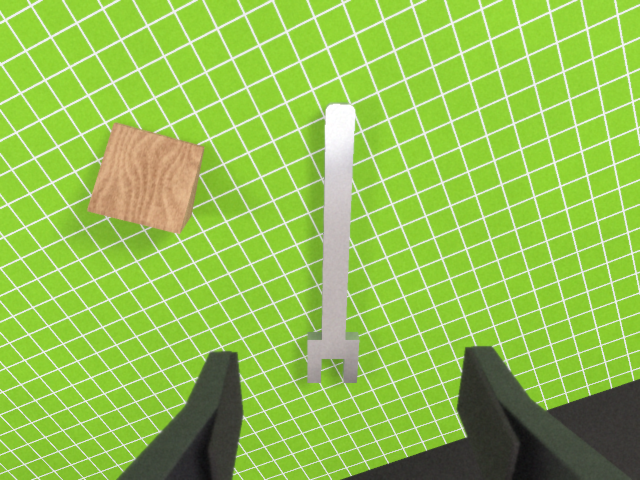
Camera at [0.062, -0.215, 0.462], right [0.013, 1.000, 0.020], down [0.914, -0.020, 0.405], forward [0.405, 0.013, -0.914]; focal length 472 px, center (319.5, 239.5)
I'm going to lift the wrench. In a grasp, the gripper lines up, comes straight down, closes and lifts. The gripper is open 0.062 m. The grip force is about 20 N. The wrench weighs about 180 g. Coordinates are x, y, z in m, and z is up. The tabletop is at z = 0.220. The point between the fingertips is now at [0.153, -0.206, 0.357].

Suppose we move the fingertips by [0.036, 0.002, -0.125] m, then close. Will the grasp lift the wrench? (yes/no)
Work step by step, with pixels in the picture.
Open fingertips: [280, 280] and [391, 278]
Their height above the table: 0.012 m
Way in: clear.
Between the pads: nothing. They close 0.003 m short of it.
Answer: no

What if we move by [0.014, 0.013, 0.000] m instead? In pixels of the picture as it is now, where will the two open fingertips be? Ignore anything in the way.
[290, 419] and [500, 414]

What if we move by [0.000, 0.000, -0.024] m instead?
[250, 332] and [438, 328]

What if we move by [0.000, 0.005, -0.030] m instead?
[266, 321] and [448, 318]
